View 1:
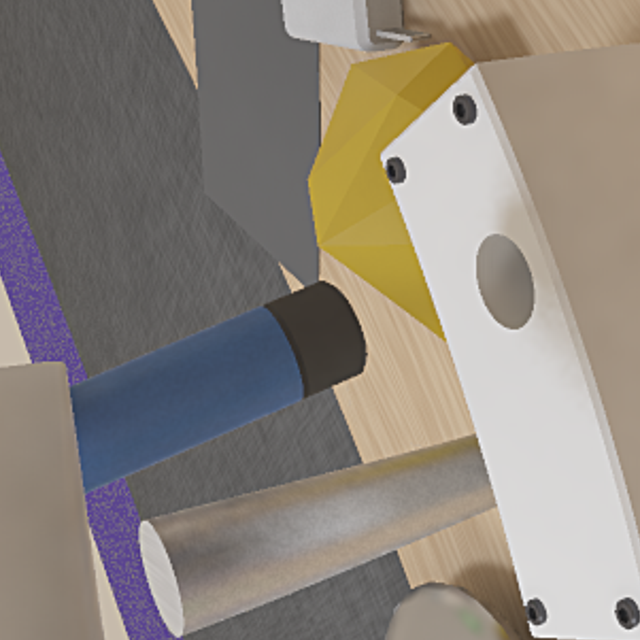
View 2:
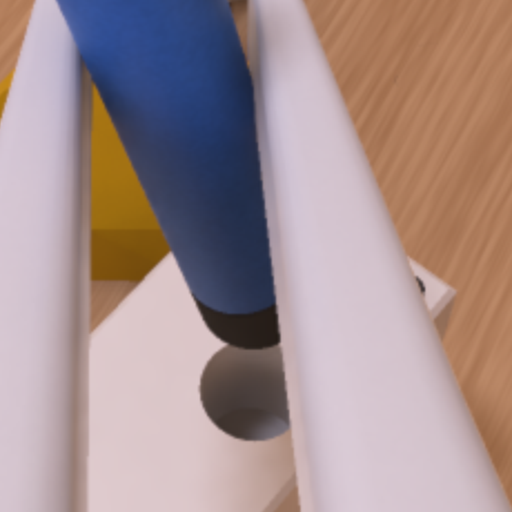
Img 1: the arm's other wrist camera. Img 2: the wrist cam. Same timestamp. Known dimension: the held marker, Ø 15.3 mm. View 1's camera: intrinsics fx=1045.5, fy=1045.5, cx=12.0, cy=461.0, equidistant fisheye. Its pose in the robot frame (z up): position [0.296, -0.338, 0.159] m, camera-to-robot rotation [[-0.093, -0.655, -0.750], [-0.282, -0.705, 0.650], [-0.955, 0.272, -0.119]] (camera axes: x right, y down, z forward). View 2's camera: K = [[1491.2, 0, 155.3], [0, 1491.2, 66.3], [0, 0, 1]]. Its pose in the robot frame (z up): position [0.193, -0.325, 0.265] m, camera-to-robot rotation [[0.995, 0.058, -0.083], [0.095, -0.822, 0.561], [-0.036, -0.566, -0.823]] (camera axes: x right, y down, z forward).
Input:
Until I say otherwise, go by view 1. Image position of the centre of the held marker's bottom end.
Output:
x=345, y=325
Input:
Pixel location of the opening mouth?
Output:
x=504, y=282
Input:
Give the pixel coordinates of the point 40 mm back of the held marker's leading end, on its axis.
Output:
x=103, y=429
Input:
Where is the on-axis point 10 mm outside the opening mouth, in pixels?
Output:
x=455, y=294
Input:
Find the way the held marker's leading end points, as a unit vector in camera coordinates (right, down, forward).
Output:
[0.92, -0.39, -0.02]
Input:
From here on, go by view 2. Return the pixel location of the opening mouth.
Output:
x=253, y=389
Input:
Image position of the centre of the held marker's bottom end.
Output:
x=257, y=298
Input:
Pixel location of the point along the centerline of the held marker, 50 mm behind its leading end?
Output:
x=176, y=85
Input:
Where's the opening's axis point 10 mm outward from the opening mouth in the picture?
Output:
x=254, y=361
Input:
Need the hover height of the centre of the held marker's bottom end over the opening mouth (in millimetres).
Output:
30.9 mm
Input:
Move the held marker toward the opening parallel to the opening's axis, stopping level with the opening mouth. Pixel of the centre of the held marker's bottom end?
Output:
x=253, y=390
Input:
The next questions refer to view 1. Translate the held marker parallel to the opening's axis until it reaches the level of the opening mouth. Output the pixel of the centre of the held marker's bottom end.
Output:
x=505, y=282
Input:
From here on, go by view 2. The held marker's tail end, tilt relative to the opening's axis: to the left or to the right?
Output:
left
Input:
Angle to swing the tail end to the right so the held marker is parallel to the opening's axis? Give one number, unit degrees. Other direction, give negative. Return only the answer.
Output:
11
